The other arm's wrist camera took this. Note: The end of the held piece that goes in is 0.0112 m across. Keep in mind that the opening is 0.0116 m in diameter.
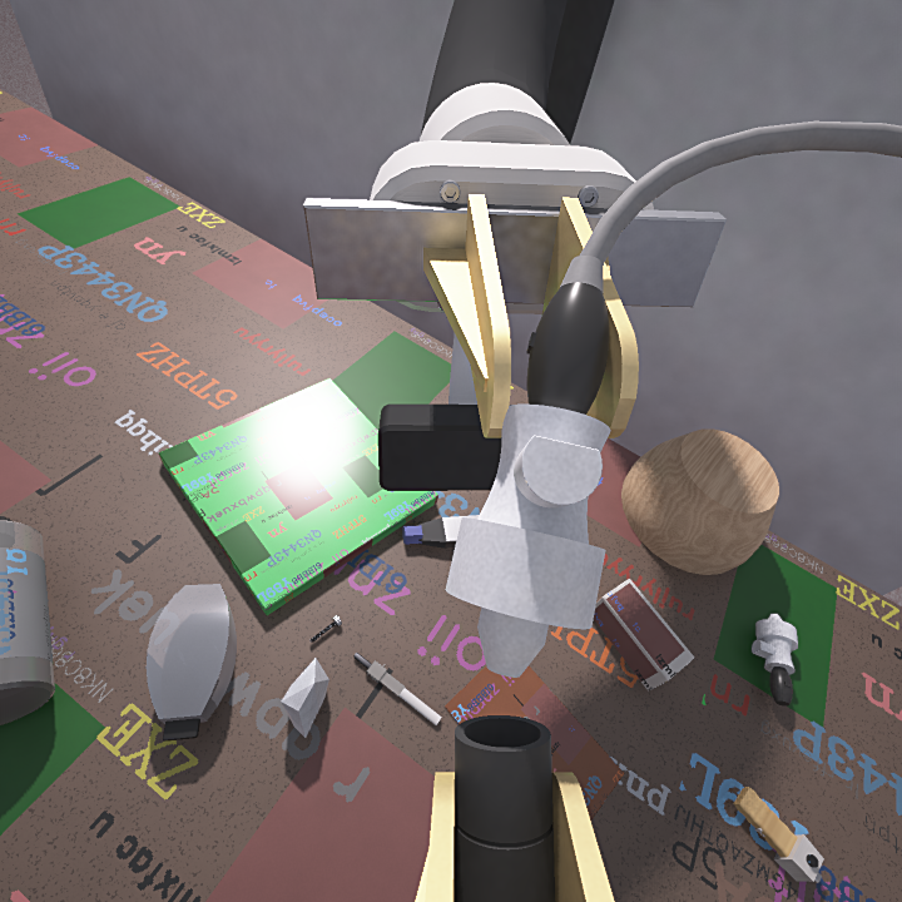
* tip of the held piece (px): (503, 671)
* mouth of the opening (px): (502, 731)
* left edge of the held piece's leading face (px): (486, 667)
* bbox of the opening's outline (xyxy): [464, 718, 541, 747]
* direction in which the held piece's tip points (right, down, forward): [-0.23, 0.96, -0.16]
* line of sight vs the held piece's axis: 78°
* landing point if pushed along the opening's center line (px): (504, 721)
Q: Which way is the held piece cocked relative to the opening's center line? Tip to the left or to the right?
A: left
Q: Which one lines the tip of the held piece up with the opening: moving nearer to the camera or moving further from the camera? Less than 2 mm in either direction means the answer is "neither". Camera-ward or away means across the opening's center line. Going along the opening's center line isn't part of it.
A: nearer
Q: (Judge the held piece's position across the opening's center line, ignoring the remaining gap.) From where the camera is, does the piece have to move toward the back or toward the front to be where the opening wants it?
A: front
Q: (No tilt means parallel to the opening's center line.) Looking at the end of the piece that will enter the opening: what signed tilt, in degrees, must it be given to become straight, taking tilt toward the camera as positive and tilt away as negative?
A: -2°
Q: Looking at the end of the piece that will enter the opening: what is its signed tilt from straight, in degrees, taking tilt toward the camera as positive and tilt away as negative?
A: 2°
